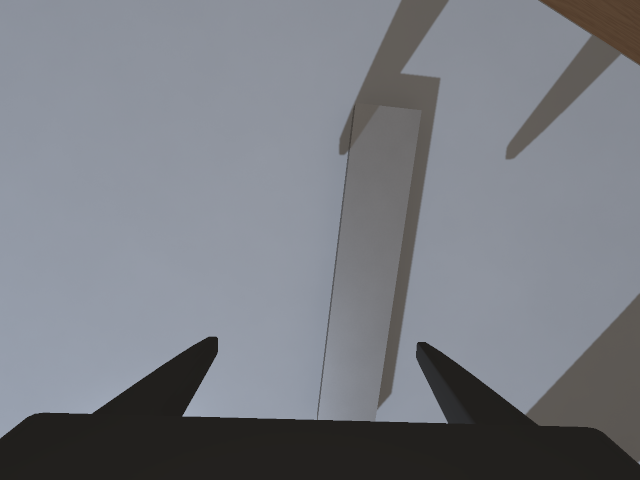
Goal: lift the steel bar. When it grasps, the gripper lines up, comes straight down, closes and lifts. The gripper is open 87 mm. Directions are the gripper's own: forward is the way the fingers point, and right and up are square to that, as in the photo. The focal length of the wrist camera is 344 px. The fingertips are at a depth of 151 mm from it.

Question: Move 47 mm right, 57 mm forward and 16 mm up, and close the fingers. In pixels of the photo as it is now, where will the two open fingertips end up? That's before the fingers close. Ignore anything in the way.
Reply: (324, 278) and (471, 282)

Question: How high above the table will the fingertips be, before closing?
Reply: 7 mm

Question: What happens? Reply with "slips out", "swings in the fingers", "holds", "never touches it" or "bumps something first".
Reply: holds

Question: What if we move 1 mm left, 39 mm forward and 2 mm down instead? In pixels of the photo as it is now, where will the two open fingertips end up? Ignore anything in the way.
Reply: (237, 314) and (395, 318)

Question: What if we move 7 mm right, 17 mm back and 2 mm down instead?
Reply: (222, 370) and (445, 376)

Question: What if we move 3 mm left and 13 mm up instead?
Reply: (210, 316) and (411, 322)

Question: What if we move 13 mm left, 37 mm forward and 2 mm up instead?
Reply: (214, 309) and (374, 313)

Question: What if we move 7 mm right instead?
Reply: (235, 345) and (433, 350)
